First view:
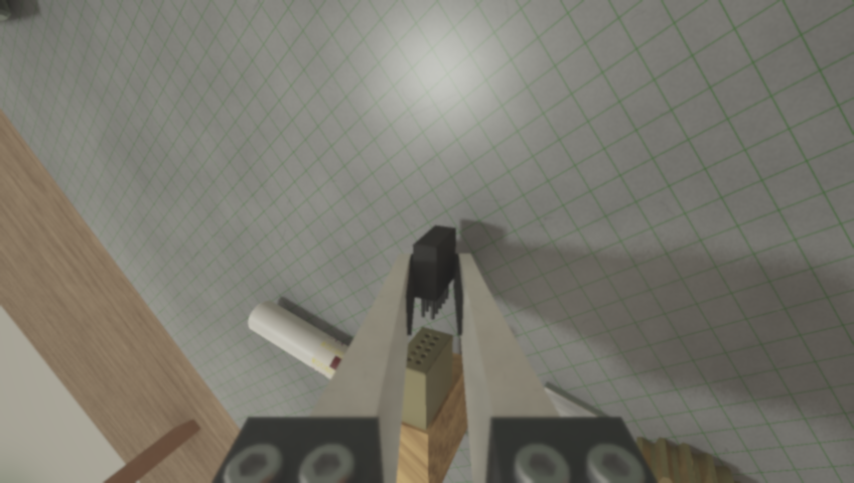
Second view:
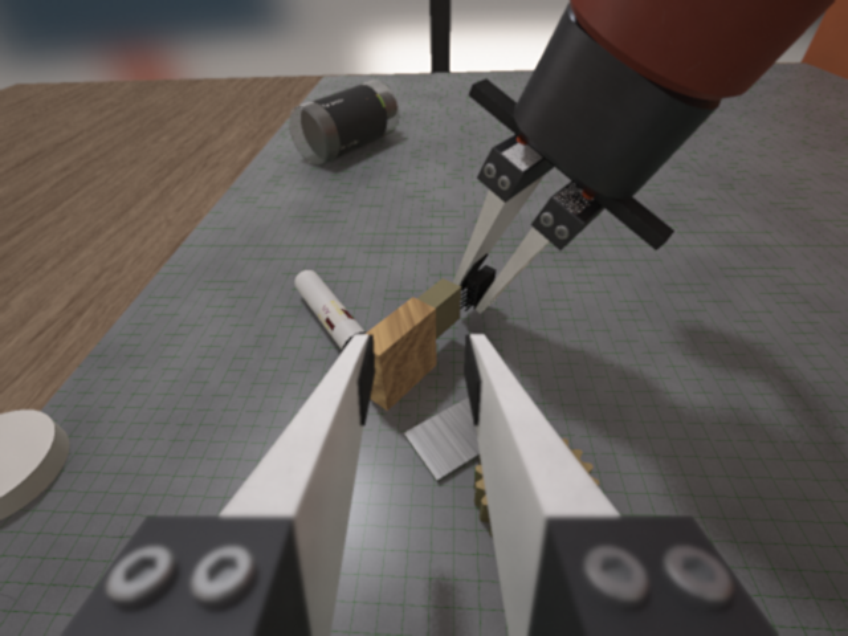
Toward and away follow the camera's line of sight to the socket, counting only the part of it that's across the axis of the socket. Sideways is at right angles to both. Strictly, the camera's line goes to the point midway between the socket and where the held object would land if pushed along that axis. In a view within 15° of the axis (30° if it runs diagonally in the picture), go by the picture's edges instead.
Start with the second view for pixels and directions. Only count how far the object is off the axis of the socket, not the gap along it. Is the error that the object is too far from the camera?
Yes
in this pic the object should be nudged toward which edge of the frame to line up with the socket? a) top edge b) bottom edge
a
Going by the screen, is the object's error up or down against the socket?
The error is down on the screen.
